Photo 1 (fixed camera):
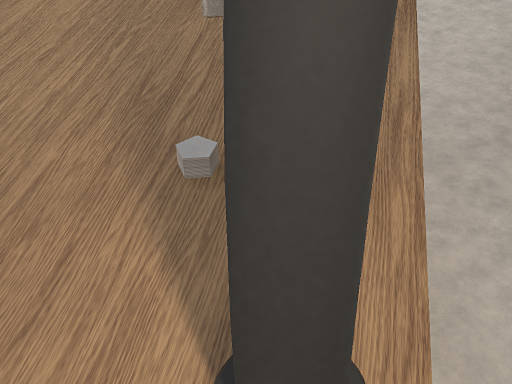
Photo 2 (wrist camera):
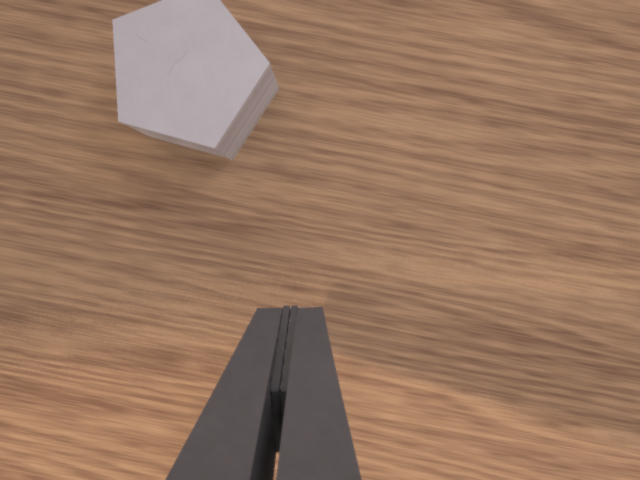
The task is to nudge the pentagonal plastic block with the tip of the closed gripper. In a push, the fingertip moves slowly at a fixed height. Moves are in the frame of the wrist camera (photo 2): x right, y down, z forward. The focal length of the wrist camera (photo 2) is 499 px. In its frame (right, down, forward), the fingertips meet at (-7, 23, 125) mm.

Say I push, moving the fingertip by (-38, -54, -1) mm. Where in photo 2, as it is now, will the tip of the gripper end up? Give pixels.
(138, 114)

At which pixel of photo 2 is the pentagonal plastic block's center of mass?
(196, 80)

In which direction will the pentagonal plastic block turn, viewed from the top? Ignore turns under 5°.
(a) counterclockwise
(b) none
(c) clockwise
c
